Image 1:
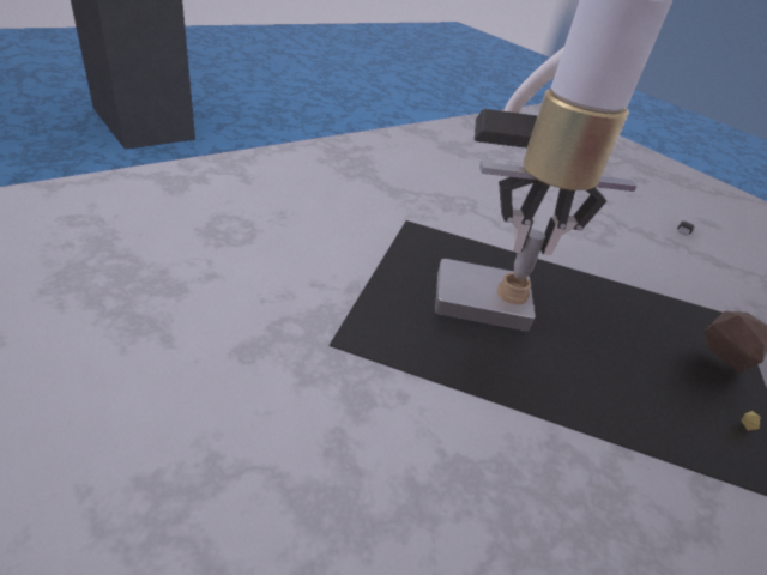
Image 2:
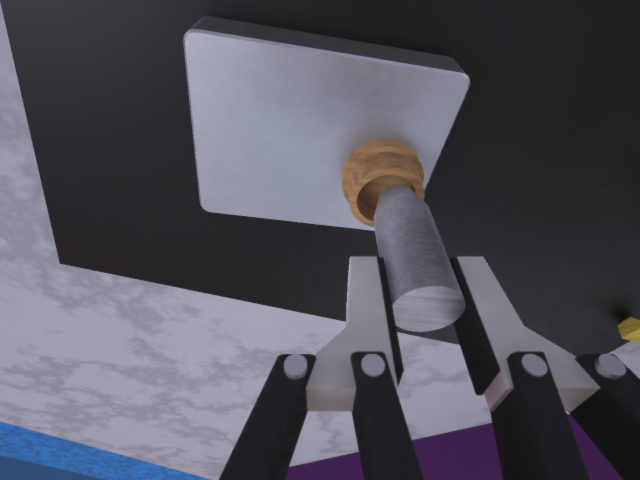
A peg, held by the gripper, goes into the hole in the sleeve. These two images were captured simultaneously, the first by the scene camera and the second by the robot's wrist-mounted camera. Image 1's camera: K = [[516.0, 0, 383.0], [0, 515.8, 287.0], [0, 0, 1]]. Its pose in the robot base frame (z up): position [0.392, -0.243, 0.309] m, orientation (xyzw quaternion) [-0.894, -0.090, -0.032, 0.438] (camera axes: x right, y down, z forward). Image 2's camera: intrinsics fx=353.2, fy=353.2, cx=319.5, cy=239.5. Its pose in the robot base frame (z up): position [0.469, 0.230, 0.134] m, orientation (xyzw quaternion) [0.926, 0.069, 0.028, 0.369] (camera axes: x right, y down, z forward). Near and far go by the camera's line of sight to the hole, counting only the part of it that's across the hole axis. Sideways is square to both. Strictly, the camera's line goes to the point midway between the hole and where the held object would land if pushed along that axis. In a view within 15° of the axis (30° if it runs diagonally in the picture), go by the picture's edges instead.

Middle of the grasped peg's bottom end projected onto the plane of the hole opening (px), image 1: (518,279)
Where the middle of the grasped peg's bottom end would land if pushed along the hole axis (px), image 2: (394,192)
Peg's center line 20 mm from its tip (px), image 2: (407,238)
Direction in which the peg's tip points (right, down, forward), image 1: [-0.14, 0.80, 0.59]
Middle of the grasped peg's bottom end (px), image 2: (396,199)
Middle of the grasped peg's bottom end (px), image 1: (520,276)
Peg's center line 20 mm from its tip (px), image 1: (526,258)
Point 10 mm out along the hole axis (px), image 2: (390,218)

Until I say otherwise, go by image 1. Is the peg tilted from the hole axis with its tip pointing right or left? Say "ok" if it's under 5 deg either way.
ok

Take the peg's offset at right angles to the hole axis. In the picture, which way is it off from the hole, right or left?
right
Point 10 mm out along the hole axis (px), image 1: (520,272)

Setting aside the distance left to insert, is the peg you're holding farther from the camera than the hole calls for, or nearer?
Farther

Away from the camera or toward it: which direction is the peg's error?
Away from the camera.
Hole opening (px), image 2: (386,200)

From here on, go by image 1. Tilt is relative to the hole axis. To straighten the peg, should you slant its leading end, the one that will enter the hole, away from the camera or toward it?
away

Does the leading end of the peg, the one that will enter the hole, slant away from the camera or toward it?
toward
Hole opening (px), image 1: (517,281)

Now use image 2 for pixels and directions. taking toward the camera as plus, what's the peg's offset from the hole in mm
+2 mm

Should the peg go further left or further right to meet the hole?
left

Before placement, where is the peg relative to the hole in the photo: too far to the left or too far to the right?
It's too far to the right.

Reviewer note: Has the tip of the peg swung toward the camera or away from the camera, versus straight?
The tip has swung 2° away from the camera.
